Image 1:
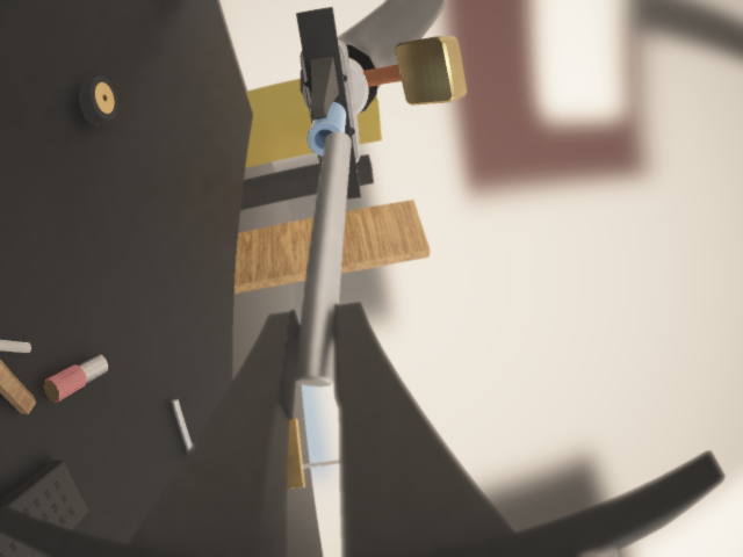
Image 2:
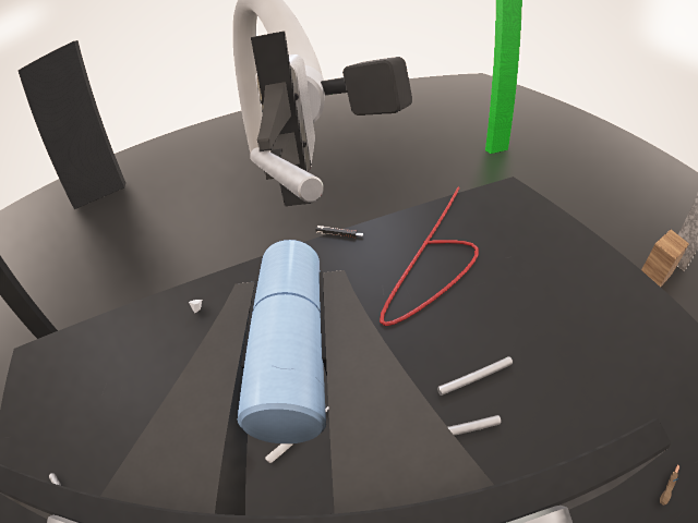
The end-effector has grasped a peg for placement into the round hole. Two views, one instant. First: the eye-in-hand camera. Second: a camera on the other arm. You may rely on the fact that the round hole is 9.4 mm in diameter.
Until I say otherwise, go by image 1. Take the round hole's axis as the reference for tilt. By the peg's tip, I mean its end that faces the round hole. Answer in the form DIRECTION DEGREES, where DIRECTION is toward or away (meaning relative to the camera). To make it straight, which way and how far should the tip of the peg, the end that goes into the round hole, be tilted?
away 23
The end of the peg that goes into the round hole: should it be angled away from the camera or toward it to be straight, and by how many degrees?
Away from the camera, 23°
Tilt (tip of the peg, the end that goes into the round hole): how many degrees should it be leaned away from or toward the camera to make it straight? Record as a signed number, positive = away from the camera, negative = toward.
23°
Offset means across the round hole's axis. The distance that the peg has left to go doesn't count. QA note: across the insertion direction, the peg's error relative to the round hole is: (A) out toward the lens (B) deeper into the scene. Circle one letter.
A
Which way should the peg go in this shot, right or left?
It should go left.
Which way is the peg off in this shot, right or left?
It's off to the right.
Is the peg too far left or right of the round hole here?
right
